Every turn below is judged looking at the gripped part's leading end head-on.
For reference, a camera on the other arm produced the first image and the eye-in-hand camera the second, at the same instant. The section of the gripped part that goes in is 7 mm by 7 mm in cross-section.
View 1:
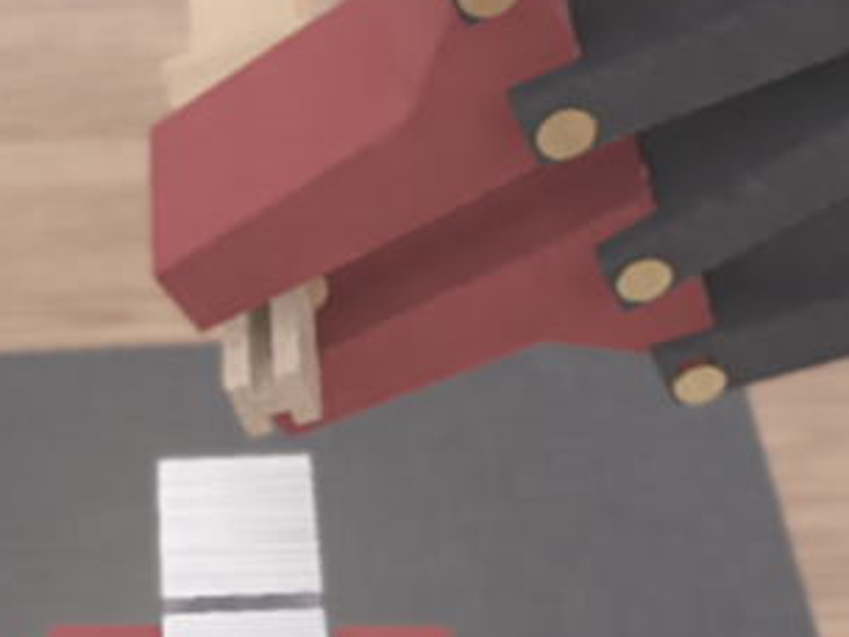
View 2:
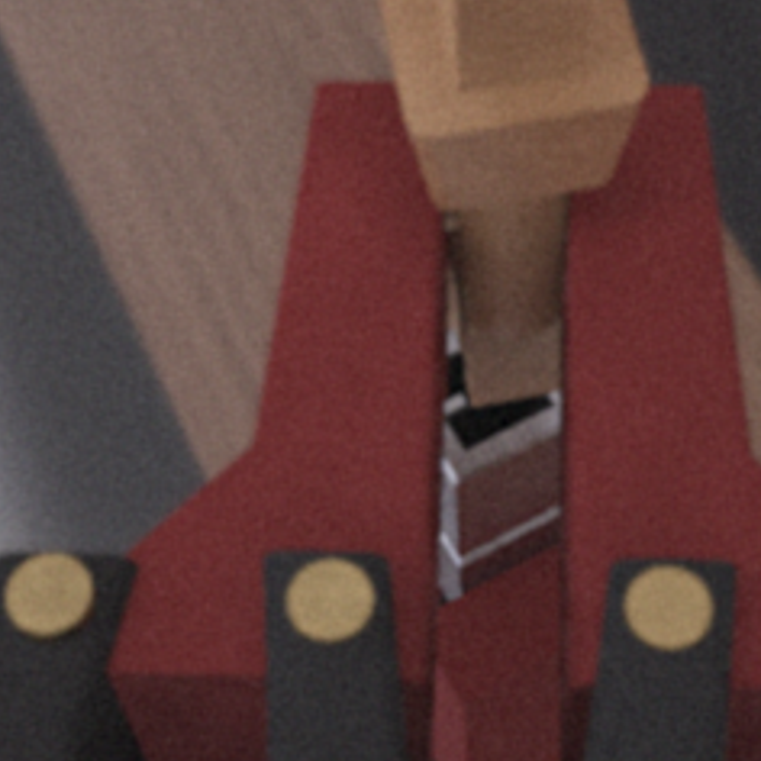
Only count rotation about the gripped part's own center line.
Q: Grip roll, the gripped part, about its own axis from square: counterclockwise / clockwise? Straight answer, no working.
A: Clockwise
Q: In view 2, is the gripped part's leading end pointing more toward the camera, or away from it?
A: Away
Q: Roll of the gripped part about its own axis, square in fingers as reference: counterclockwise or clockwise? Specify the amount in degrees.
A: 12° clockwise
